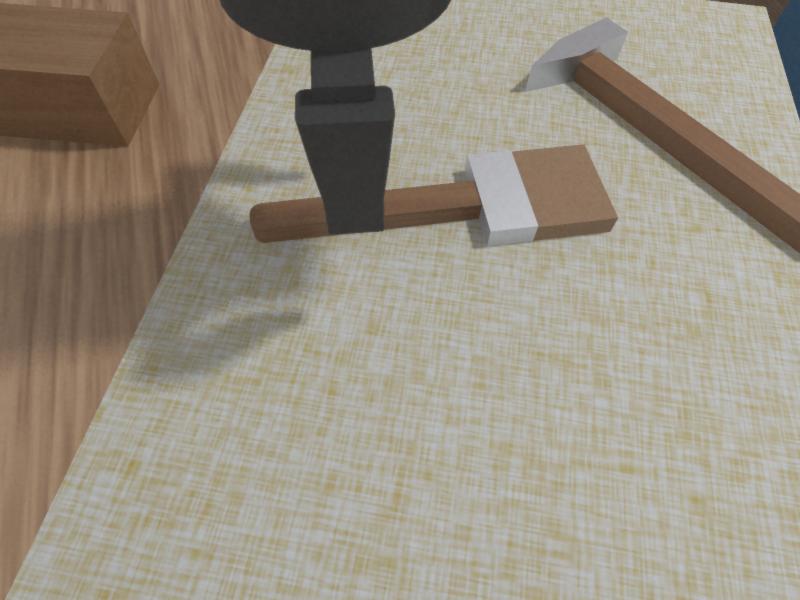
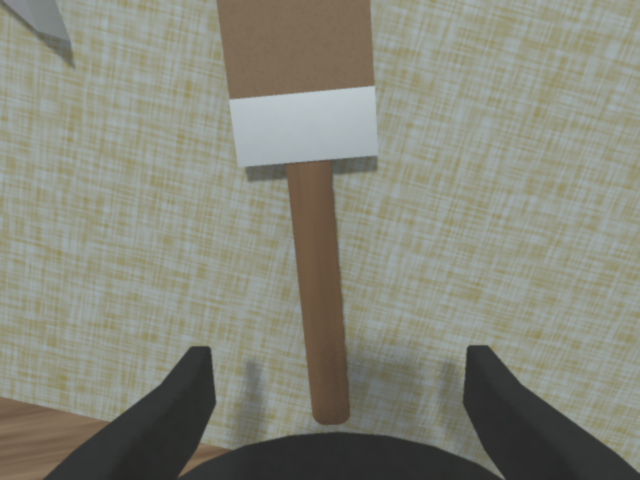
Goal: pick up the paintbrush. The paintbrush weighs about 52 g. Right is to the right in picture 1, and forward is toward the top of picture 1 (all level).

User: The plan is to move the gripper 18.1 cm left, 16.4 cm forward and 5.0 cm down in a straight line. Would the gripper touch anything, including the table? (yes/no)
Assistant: yes
